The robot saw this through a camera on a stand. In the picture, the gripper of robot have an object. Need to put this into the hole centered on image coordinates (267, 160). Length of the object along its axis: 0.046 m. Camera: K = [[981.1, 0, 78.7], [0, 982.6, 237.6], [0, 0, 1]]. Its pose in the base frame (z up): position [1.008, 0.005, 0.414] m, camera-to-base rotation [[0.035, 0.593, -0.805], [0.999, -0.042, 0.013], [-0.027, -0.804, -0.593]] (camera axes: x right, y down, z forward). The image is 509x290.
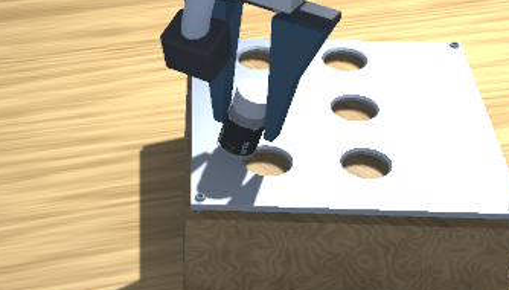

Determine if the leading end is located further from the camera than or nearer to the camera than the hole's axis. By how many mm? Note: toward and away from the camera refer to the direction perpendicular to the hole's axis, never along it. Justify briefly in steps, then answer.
Leading end at [235, 147], hole at [267, 160]
Gap along the axis ≈ 2.4 mm
Pushed straight in, it lands at [235, 151]
Its miss has a component of 6.7 px further from the camera
Scale that way ≈ 1.0 px/mm
Offset = 6.7 / 1.0 = 6.7 mm
Answer: Further, 6.7 mm

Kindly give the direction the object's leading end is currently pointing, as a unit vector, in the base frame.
[-0.23, -0.17, -0.96]

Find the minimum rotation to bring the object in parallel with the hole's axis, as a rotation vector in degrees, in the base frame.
[10, -8, -1]

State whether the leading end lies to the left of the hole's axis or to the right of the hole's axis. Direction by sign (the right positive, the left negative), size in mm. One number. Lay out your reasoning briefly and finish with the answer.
Leading end at [235, 147], hole at [267, 160]
Gap along the axis ≈ 2.4 mm
Pushed straight in, it lands at [235, 151]
Its miss has a component of 33.3 px to the left
Scale that way ≈ 1.68 px/mm
Offset = 33.3 / 1.68 = 19.8 mm
Answer: -19.8

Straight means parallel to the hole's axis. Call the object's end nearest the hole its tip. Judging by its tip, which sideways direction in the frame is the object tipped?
Left

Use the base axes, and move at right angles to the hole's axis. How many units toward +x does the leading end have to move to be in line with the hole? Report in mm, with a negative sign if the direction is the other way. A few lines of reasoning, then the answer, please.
Move to the right ≈ 19.9 mm, along [0.23, 0.97, -0.01]
Move further from the camera ≈ -6.7 mm, along [-0.97, 0.23, 0.10]
x: 19.9 × 0.23 + -6.7 × -0.97 = 11.1 mm
Answer: +11.1

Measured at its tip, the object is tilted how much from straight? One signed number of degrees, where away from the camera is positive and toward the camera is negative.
+6°

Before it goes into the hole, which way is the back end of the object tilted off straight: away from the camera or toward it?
The back end is tilted 6° toward the camera.
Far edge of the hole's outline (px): [268, 146]
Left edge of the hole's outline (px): [244, 158]
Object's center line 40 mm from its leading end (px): [253, 98]
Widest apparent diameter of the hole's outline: 47 px
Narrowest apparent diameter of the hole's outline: 28 px
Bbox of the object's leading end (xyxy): [219, 136, 251, 159]
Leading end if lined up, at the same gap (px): [268, 157]
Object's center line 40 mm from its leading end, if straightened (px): [240, 92]
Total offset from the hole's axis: 21.0 mm
